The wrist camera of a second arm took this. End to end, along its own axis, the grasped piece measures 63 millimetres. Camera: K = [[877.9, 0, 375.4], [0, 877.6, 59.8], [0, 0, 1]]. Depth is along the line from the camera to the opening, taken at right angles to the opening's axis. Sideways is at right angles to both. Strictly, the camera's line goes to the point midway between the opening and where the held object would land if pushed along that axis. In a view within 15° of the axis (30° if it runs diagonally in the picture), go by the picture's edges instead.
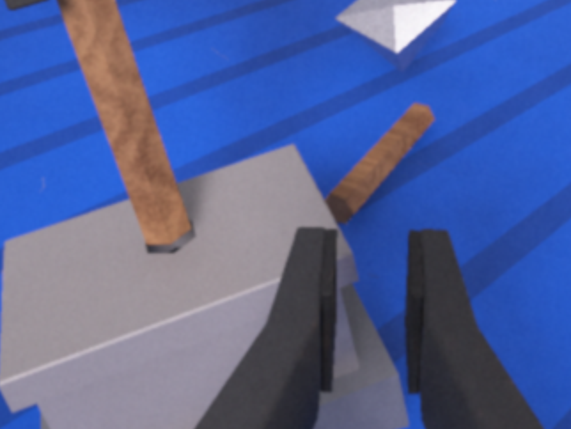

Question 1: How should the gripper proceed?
It's lined up and straight, so guide it straight in.
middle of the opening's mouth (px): (170, 236)
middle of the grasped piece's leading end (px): (167, 230)
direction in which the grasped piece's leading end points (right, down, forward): [0.16, 0.87, 0.47]
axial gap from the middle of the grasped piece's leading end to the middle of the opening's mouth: 1.6 mm
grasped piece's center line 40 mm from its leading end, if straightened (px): (104, 51)
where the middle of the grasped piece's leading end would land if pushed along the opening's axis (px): (169, 236)
